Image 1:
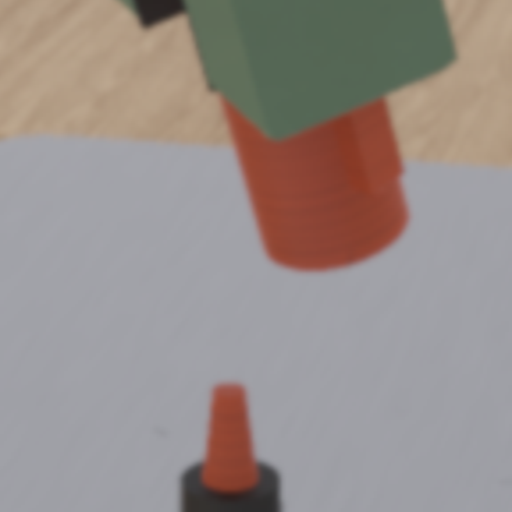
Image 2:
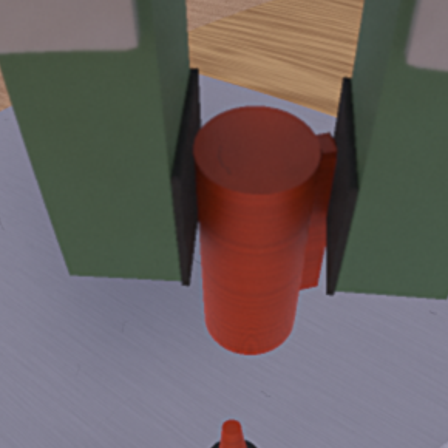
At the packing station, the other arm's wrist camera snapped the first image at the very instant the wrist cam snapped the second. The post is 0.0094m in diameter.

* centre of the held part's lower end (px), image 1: (336, 232)
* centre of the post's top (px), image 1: (229, 389)
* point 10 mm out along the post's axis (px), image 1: (227, 278)
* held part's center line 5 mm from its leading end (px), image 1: (322, 181)
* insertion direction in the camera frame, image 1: [0.03, 0.94, 0.34]
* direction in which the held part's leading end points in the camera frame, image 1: [0.28, 0.85, 0.45]
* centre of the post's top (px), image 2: (231, 427)
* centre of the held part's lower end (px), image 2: (249, 316)
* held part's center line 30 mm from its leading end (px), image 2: (256, 163)
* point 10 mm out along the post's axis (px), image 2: (229, 381)
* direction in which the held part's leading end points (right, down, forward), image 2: [0.01, 0.48, 0.88]
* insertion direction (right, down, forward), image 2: [0.04, 0.70, 0.71]
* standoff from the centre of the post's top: 0.0136 m
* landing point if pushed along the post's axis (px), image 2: (250, 381)
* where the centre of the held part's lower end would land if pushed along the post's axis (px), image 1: (336, 383)
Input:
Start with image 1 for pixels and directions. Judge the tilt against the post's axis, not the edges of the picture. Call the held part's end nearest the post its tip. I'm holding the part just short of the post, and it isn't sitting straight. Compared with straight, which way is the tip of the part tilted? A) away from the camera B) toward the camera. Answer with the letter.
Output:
A
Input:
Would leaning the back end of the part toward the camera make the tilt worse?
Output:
Yes
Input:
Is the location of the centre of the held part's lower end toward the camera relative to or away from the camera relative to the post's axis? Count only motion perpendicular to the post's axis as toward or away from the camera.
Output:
away
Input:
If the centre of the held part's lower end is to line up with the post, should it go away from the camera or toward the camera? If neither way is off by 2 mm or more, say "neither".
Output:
neither
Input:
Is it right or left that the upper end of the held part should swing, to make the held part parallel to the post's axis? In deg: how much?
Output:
right, 13.5°
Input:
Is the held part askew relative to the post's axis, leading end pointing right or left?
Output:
right
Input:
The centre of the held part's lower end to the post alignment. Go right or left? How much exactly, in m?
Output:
left, 0.0089 m
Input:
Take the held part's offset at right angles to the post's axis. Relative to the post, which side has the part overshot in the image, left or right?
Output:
Right
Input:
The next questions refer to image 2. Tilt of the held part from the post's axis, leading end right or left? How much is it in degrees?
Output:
left, 1.7°
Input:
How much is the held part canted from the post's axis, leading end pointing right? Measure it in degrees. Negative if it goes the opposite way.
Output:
-1.7
